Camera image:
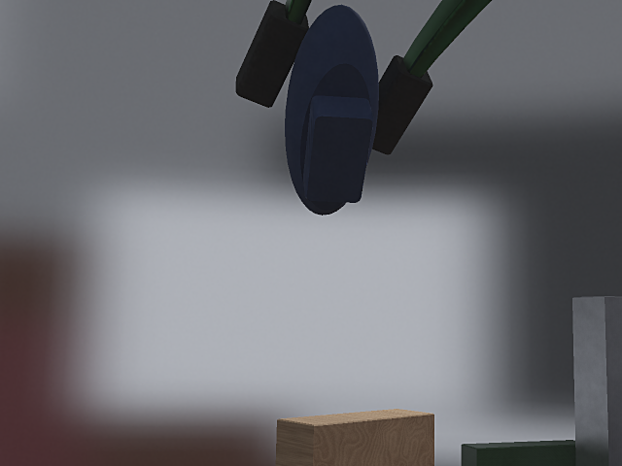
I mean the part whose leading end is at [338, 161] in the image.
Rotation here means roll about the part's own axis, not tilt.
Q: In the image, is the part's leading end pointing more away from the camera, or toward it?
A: Toward

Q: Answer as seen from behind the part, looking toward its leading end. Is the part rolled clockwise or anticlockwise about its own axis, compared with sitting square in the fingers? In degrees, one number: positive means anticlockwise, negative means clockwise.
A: -20

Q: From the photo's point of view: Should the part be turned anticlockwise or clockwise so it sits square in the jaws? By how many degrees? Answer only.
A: 20° clockwise
